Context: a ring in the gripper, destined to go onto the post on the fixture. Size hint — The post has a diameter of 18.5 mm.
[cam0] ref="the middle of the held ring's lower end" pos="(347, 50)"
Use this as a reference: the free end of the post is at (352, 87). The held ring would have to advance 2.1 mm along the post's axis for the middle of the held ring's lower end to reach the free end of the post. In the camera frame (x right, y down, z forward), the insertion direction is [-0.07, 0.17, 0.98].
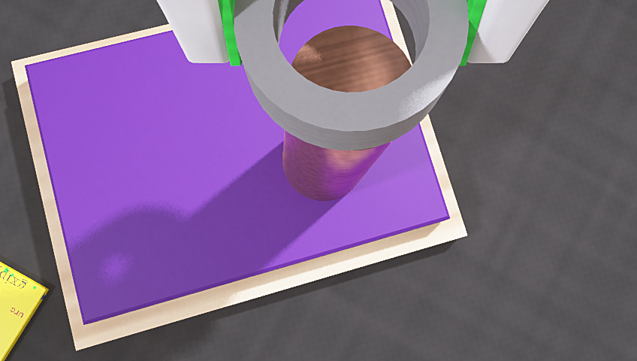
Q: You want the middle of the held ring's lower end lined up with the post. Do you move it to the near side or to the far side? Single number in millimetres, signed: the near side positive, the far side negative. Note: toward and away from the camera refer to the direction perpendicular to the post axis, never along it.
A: 4
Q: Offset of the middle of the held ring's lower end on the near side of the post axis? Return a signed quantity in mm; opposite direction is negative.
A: -4
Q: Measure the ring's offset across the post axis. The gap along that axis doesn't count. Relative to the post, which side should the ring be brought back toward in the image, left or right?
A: Right
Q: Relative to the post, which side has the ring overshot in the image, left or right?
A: Left
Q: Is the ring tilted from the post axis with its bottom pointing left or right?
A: right
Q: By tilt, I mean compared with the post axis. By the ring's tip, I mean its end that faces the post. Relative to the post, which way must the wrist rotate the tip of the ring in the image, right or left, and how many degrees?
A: Left, 4 degrees
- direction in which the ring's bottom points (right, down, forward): [0.00, 0.17, 0.99]
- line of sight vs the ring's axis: 22°
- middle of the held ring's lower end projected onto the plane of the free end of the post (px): (345, 55)
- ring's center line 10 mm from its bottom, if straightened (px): (356, 19)
